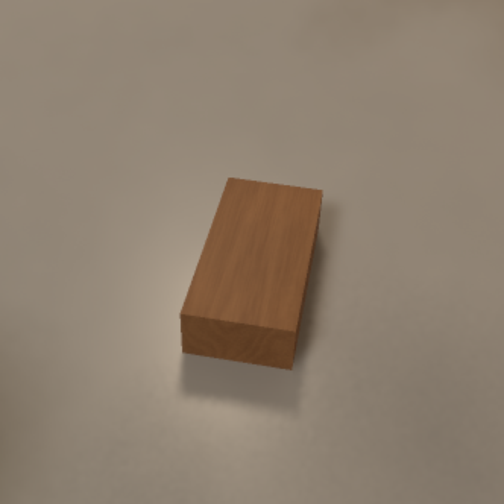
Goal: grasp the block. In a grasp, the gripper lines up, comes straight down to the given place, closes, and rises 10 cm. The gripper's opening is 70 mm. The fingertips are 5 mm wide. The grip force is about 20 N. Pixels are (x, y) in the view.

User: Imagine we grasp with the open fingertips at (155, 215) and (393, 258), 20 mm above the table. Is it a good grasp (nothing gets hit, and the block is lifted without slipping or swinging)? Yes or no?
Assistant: No
